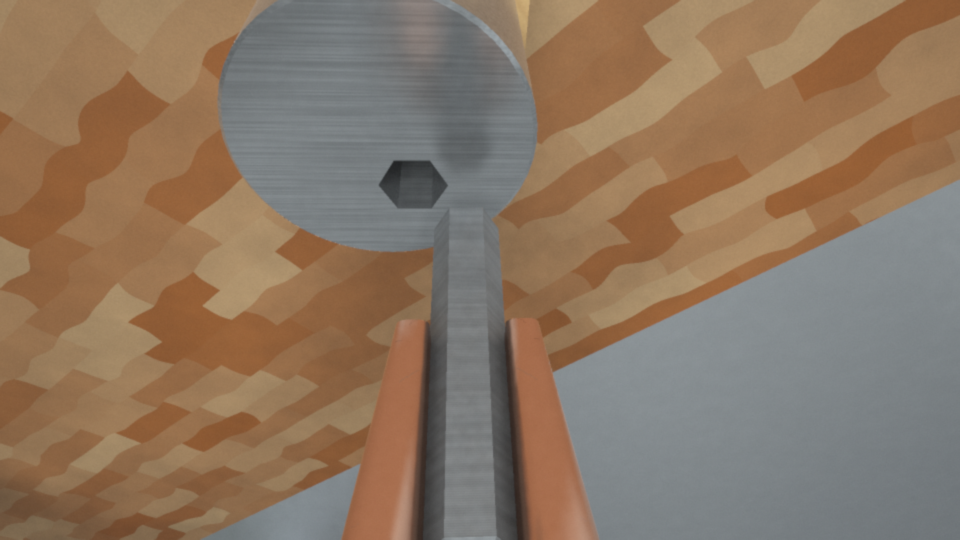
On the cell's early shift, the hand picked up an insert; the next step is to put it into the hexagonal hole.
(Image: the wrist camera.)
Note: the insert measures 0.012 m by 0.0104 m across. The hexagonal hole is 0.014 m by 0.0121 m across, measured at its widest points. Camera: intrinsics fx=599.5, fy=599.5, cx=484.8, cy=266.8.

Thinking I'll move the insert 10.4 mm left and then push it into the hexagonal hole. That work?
Yes. It's already straight, so go ahead.
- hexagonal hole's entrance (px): (413, 185)
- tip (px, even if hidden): (466, 226)
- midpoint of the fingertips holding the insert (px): (467, 336)
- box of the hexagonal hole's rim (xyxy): [380, 160, 446, 208]
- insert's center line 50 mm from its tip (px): (469, 483)
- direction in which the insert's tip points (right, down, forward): [-0.03, -0.72, 0.70]
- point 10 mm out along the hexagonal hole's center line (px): (411, 218)
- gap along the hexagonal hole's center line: 11.8 mm
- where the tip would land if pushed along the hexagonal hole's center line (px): (465, 187)
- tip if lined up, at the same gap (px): (410, 224)
